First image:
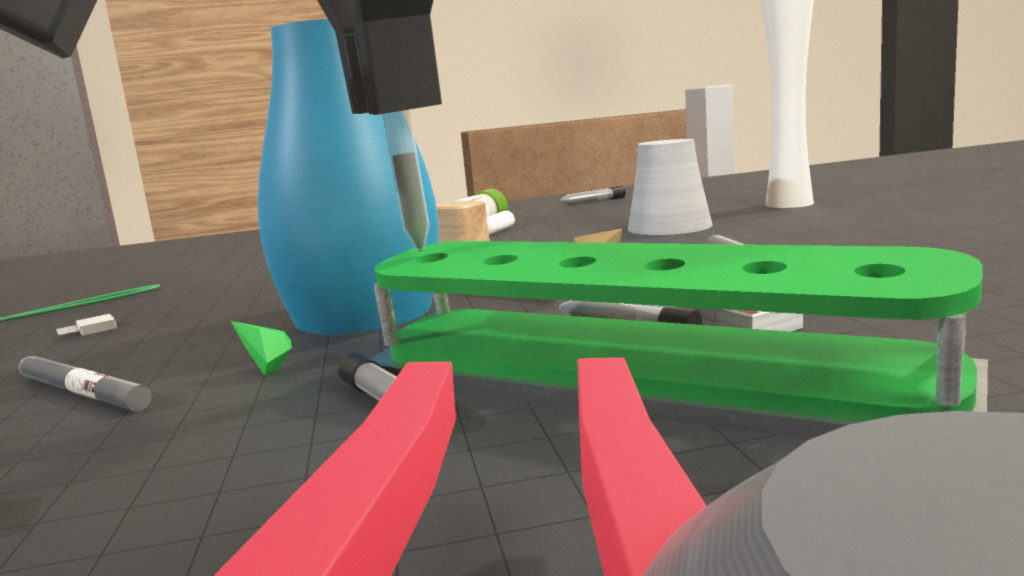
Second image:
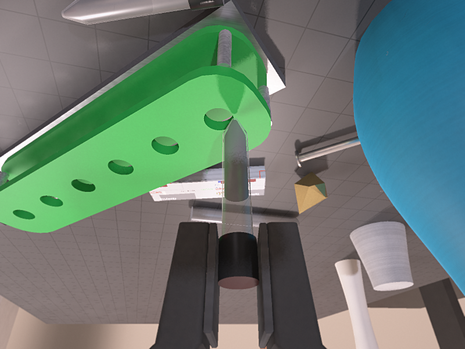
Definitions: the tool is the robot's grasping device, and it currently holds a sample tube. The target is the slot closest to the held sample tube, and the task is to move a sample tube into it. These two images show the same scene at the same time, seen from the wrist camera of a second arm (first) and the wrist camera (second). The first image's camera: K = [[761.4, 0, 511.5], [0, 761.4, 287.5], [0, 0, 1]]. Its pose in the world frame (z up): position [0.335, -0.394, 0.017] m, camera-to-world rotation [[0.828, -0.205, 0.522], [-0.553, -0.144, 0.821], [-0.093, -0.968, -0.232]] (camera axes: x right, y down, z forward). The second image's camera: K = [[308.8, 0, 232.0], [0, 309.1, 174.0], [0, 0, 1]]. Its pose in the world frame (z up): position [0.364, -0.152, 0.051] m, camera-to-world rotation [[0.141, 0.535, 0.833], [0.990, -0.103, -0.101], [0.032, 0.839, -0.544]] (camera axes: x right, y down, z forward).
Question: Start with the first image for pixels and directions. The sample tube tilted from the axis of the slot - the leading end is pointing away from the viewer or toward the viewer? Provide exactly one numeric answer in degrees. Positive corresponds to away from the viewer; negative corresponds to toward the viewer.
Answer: -1
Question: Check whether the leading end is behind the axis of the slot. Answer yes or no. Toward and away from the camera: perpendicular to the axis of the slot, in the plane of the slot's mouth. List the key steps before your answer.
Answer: The first image: leading end at [420, 250], slot at [431, 257]
The second image: leading end at [234, 120], slot at [218, 119]
Let g be the gap along the axis, d the offset away from the first image's camera, and s the offset to the right in the first image
s ≈ -3.4 mm
In the first image it looks 3.1 mm out along the axis: 0.97 g + 0.24 d = 3.1
In the second image it looks 5.8 mm across the axis (right is positive): 0.97 d - 0.23 s = 5.8
Solving: g = 1.9 mm, d = 5.2 mm
Final answer: Yes
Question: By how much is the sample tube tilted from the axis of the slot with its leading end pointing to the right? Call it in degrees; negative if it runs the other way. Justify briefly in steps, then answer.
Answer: Leading end at [420, 250]
30 mm back along its center line: [404, 163]
If it were straight, that would be at [405, 163]
The difference has a component of 0.5 px to the left
At about 3.03 px/mm, that's 0.5 / 3.03 = 0.2 mm
Its rear end leans asin(0.2 / 30) = 0° that way
Final answer: 0
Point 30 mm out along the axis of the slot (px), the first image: [417, 169]
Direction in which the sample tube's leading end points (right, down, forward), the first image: [0.14, 0.95, 0.27]
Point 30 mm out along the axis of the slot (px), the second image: [215, 185]
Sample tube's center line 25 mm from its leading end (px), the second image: [236, 174]
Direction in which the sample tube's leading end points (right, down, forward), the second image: [-0.01, -0.80, 0.59]
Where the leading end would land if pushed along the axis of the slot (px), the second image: [234, 116]
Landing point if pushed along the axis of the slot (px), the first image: [421, 255]
